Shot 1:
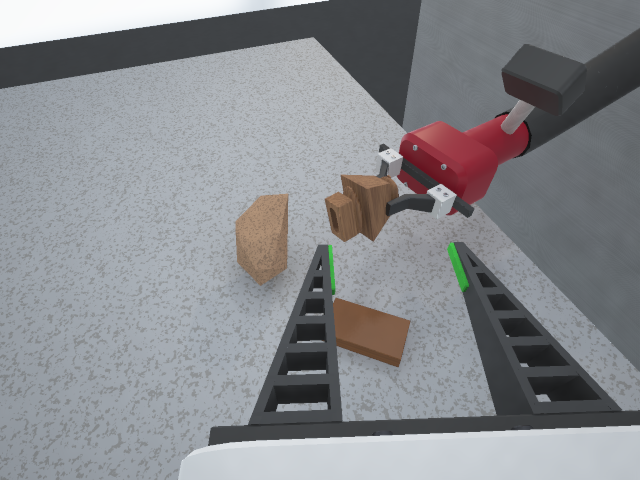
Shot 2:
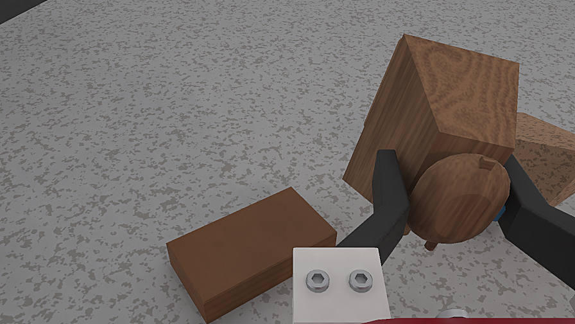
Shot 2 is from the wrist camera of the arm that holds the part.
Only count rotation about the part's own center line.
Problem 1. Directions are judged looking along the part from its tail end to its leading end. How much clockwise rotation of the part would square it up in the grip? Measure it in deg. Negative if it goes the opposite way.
-14
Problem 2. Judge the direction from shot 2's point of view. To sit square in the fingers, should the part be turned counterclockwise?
Yes
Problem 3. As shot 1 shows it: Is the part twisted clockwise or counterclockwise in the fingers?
Counterclockwise
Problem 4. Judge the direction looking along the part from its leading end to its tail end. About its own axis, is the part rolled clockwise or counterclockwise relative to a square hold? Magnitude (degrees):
Counterclockwise, 14°
